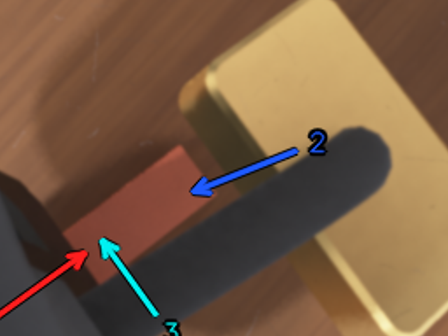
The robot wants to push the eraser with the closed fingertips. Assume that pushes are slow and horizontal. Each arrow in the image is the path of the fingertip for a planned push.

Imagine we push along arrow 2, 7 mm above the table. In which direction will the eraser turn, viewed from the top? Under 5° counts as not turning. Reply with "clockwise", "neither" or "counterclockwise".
neither
